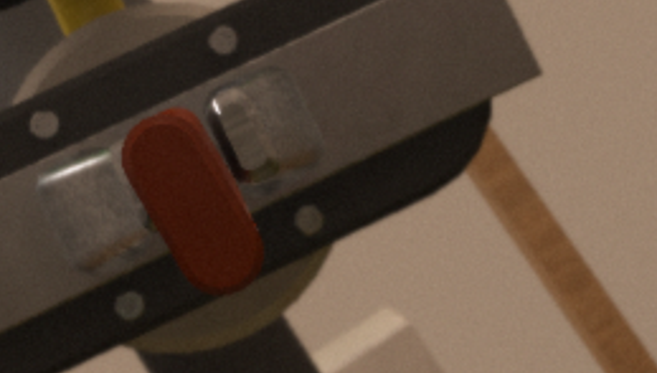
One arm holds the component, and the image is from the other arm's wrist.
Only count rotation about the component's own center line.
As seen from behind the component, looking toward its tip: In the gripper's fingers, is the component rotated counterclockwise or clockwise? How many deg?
5 deg clockwise
